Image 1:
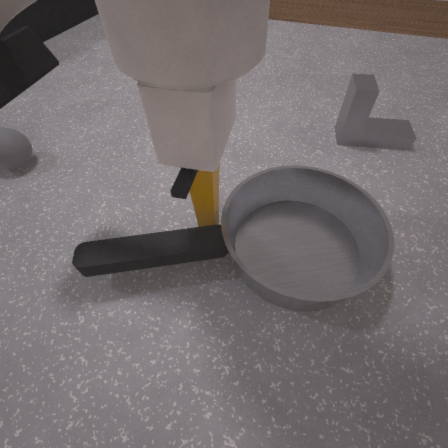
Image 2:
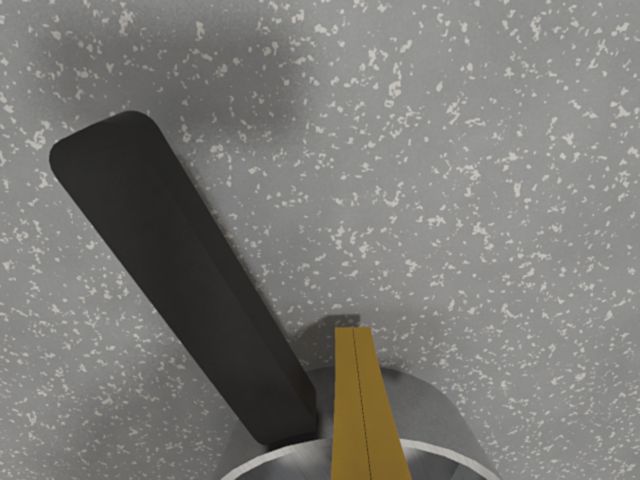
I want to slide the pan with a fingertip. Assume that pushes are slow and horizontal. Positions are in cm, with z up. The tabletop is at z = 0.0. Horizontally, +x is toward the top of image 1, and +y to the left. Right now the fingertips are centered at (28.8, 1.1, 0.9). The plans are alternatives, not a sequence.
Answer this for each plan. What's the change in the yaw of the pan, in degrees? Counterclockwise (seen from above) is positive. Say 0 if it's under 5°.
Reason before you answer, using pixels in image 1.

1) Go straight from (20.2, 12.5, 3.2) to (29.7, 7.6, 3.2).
Center of mass: (287, 241)
Path: (23, 316) to (130, 204)
Looking along the push, its line passes 12.8 cm left of the center of mass.
Pushing on the left turns it clockwise.
Answer: -26

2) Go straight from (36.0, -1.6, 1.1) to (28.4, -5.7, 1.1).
Center of mass: (287, 241)
Path: (236, 170) to (286, 228)
Looking along the push, its line passes 0.9 cm left of the center of mass.
Pushing on the left turns it clockwise.
Answer: -12

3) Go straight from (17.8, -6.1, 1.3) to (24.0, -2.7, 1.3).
Center of mass: (287, 241)
Path: (317, 363) to (256, 274)
Looking along the push, its line passes 3.8 cm left of the center of mass.
Pushing on the left turns it clockwise.
Answer: -19

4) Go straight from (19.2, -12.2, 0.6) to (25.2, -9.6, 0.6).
Center of mass: (287, 241)
Path: (402, 342) to (340, 263)
Looking along the push, its line passes 3.1 cm right of the center of mass.
Pushing on the right turns it counterclockwise.
Answer: 16

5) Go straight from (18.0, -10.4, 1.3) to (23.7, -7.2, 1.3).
Center of mass: (287, 241)
Path: (385, 359) to (316, 276)
The line of the push goes through the center of mass.
That leaves almost no lever to turn it.
Answer: 0

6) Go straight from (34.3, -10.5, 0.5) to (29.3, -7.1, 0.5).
Center of mass: (287, 241)
Path: (325, 184) to (300, 224)
Looking along the push, its line passes 0.1 cm left of the center of mass.
That leaves almost no lever to turn it.
Answer: 0
